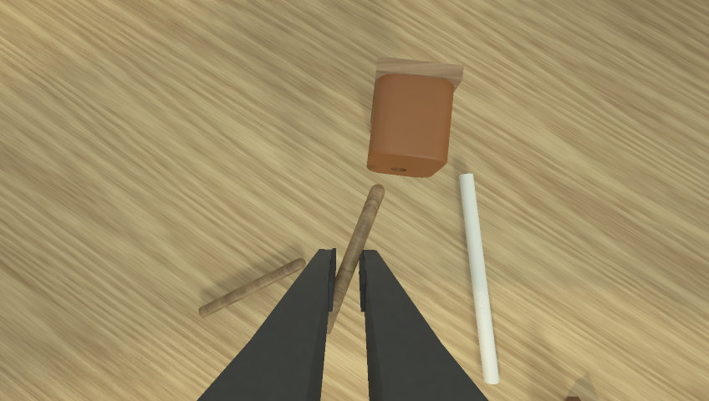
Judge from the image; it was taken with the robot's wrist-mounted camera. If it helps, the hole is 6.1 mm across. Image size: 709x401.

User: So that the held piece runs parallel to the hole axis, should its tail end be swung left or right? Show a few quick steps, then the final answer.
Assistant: Tip at (380, 184)
50 mm back along its center line: (328, 317)
If it were straight, that would be at (363, 327)
The difference has a component of 36.1 px left
At about 2.89 px/mm, that's 36.1 / 2.89 = 12.5 mm
Its tail end leans asin(12.5 / 50) = 14° that way, so its tip points right
=> Right
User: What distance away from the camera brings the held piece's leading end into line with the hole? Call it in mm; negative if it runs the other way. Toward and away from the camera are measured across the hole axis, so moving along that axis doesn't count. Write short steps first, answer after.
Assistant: Tip at (380, 184), hole at (398, 169)
Gap along the axis ≈ 7.4 mm
Pushed straight in, it lands at (382, 164)
Its miss has a component of 3.1 px toward the camera
Scale that way ≈ 0.61 px/mm
Offset = 3.1 / 0.61 = 5.1 mm
=> 5.1
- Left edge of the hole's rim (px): (390, 168)
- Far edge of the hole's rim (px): (398, 171)
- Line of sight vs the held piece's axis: 80 degrees
